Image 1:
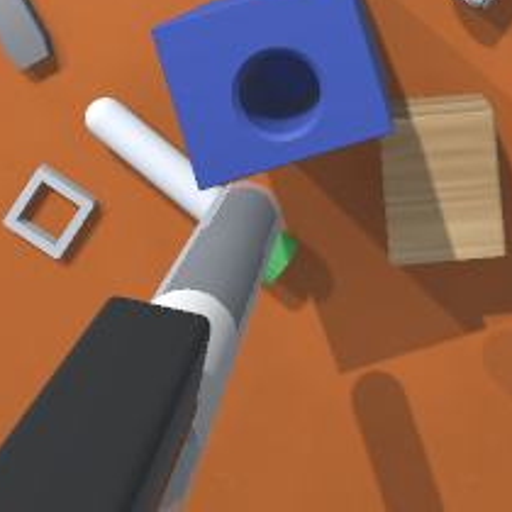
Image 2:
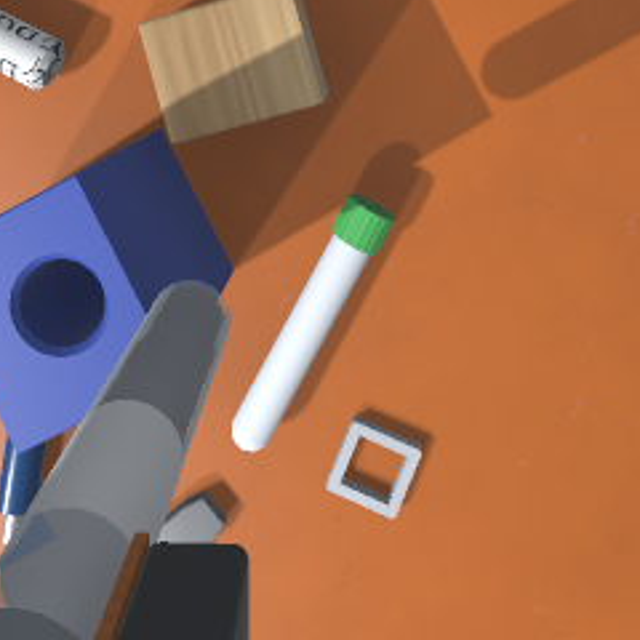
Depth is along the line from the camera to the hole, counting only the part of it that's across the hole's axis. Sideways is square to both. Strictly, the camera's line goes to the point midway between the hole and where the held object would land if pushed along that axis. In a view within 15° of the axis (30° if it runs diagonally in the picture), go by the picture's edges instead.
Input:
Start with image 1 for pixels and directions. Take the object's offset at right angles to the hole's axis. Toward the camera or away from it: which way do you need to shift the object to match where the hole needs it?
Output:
Toward
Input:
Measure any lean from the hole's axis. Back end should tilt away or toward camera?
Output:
toward
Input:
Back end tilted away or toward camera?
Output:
away
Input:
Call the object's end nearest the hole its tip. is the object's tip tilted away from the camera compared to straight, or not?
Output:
no
